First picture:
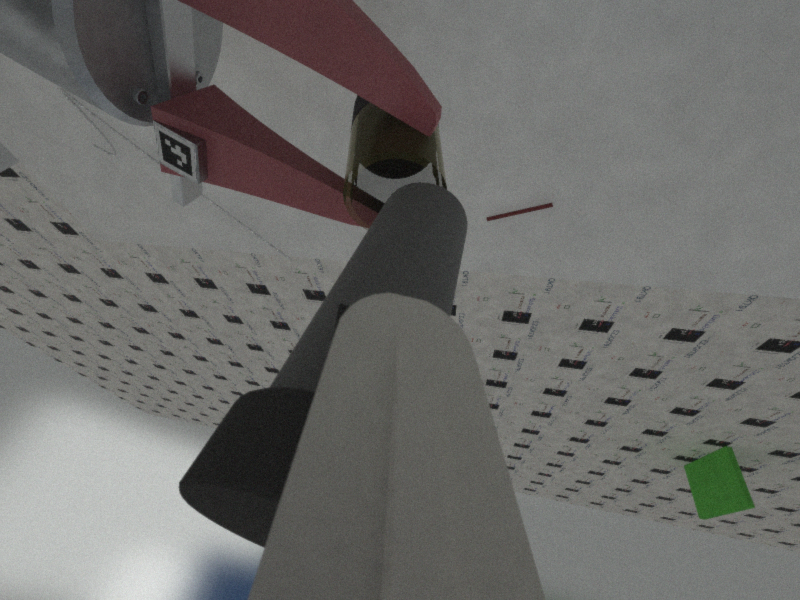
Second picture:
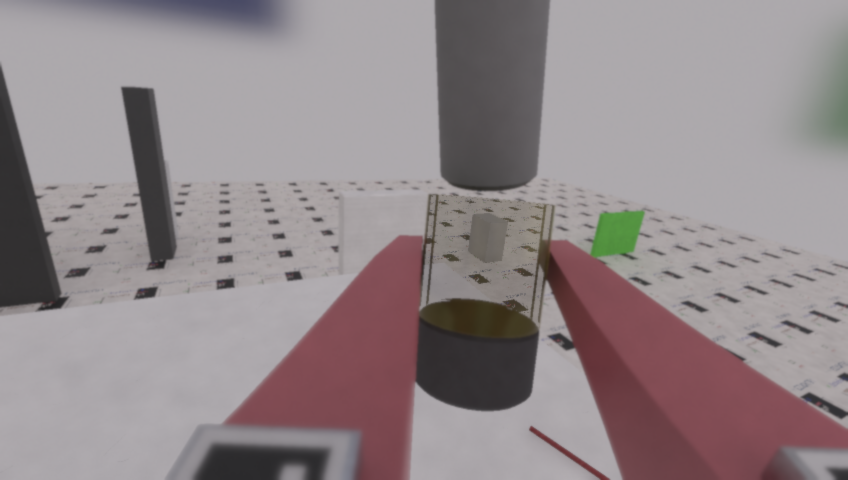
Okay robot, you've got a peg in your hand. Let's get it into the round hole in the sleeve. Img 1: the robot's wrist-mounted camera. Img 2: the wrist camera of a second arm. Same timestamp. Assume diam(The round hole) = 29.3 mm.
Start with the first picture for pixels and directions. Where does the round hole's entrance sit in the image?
(395, 199)
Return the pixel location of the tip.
(424, 222)
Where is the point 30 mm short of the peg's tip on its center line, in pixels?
(403, 276)
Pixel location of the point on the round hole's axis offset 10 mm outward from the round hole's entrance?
(395, 221)
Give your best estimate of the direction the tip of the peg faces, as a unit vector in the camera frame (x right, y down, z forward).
[0.25, -0.65, 0.72]
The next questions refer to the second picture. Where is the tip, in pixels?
(487, 179)
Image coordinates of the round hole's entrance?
(490, 199)
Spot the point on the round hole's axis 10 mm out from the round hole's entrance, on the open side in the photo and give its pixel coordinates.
(494, 162)
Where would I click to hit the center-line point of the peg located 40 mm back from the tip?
(490, 24)
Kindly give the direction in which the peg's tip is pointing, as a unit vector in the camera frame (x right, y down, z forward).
[0.05, 0.91, 0.42]
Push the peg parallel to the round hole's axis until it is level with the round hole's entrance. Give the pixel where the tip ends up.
(485, 199)
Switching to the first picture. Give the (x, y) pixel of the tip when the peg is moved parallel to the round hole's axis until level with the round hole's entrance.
(423, 209)
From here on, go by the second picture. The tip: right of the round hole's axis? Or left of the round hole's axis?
Left
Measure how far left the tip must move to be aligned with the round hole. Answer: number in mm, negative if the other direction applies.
-1.2
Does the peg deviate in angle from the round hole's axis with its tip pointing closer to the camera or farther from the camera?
Farther
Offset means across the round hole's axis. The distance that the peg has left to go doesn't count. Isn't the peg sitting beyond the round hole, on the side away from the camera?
Yes
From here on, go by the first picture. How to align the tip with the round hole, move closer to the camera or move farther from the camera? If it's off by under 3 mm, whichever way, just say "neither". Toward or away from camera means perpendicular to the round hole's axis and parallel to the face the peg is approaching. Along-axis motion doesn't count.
Closer
